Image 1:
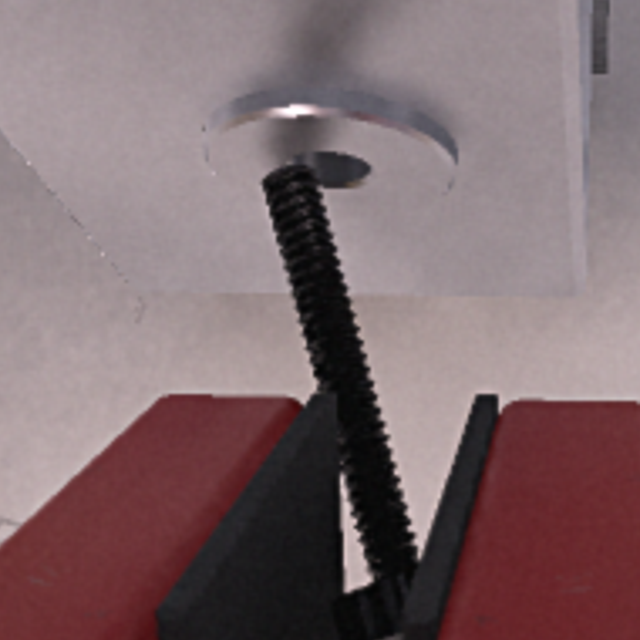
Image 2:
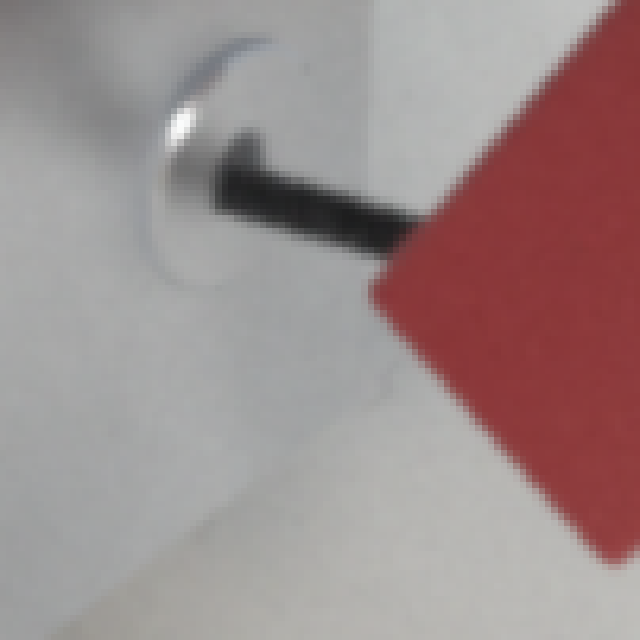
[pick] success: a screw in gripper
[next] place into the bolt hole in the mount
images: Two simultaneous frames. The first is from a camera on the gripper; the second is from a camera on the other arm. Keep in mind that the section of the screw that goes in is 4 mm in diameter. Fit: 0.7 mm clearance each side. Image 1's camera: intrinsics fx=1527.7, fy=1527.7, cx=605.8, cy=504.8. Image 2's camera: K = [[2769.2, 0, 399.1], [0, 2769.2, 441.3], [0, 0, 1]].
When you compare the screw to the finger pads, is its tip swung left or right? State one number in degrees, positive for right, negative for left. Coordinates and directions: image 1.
-17
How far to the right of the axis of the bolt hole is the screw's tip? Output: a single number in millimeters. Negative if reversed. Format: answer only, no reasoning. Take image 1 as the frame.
-2.9
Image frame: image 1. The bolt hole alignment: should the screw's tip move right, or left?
right
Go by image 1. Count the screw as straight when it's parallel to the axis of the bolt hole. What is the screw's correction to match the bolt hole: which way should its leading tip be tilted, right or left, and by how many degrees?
Right, 18 degrees
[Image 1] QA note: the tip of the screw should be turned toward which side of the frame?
Right
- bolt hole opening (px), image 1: x=331, y=170
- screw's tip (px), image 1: x=288, y=175
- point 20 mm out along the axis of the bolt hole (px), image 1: x=315, y=447
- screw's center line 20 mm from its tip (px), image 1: x=362, y=447
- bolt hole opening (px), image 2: x=241, y=171
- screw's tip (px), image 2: x=222, y=185
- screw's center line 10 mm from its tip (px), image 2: x=364, y=226
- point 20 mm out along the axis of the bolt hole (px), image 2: x=486, y=278
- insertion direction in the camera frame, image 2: [-0.80, -0.39, 0.46]
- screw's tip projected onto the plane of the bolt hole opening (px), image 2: x=214, y=181
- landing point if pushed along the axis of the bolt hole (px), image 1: x=288, y=166
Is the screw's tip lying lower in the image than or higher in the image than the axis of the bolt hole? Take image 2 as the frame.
lower
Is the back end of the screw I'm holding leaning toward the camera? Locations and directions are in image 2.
No.
